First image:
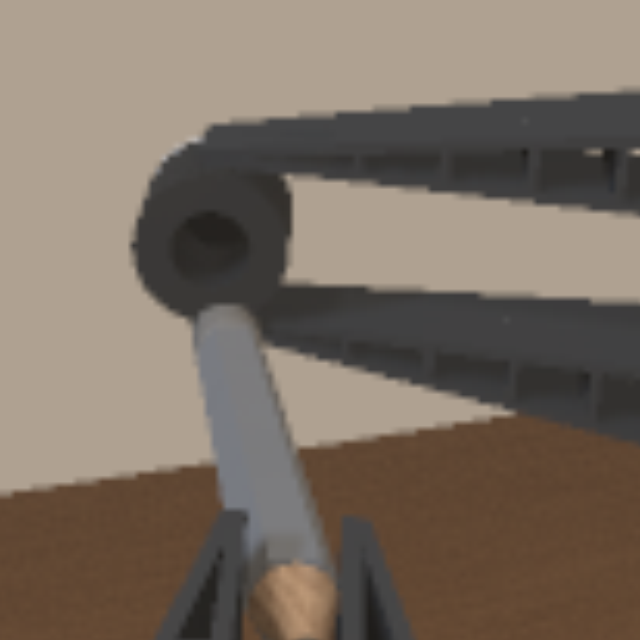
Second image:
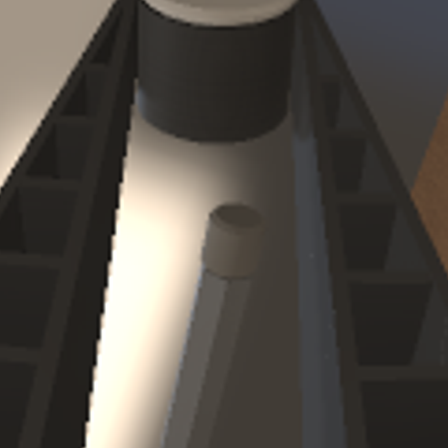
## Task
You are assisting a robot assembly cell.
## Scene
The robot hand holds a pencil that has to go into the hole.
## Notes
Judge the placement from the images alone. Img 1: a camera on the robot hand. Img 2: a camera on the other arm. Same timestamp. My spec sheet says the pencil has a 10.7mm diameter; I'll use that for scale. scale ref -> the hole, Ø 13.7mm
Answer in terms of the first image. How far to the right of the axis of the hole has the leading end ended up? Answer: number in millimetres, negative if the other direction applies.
5.0
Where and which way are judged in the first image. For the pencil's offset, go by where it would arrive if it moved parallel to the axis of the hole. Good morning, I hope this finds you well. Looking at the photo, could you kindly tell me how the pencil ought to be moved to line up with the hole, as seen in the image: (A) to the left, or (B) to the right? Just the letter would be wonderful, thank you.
A
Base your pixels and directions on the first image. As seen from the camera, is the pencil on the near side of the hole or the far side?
far
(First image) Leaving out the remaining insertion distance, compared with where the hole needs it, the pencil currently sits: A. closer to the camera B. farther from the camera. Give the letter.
B
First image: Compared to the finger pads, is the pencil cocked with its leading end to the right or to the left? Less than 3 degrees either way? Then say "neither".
left
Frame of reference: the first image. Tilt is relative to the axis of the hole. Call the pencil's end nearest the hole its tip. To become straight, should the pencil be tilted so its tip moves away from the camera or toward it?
It should be tilted so its tip moves toward the camera.
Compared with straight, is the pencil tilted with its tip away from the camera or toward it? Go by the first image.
It's tilted with its tip away from the camera.
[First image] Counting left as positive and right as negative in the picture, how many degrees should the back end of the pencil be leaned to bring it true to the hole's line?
6.3°
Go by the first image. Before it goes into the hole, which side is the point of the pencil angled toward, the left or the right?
It's angled toward the left.
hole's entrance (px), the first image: [210, 250]
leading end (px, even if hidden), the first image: [225, 334]
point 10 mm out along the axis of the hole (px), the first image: [205, 271]
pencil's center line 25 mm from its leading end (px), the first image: [237, 382]
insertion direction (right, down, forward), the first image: [0.07, -0.39, 0.92]
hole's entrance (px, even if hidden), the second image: [213, 101]
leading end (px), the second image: [239, 215]
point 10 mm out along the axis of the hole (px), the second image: [210, 148]
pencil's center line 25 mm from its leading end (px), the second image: [214, 321]
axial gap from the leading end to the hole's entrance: 21.8 mm
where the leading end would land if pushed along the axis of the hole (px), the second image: [246, 115]
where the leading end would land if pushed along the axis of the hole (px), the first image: [233, 283]
